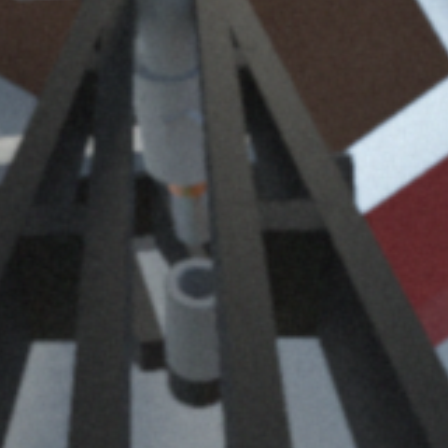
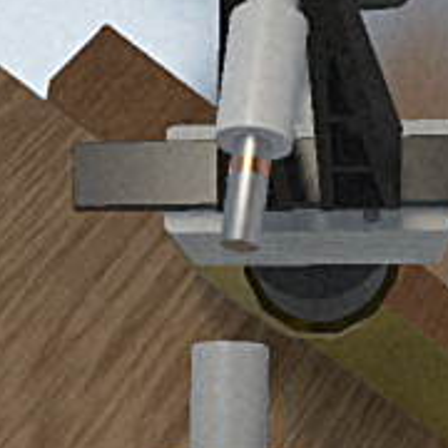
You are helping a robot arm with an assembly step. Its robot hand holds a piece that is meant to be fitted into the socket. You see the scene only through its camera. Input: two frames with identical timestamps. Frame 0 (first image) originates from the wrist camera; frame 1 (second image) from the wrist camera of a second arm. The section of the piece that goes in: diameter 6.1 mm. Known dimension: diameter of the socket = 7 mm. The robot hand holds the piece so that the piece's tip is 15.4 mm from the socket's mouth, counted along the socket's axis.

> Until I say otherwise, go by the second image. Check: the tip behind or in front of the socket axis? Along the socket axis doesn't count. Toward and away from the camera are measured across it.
behind
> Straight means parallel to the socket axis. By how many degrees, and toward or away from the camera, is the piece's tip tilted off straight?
5 degrees, toward the camera.
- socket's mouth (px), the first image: (198, 282)
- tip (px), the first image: (196, 229)
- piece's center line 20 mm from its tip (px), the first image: (182, 134)
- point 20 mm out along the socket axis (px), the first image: (198, 187)
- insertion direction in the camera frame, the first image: [0.03, 0.86, 0.51]
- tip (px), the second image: (239, 246)
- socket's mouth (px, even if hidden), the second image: (230, 345)
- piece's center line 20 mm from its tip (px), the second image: (256, 117)
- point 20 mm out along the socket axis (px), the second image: (233, 208)
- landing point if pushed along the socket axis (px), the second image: (237, 349)
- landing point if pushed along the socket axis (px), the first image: (196, 302)
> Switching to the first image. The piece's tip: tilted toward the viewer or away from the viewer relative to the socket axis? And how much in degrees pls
6° away
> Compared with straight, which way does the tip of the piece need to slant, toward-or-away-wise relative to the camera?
Toward the camera
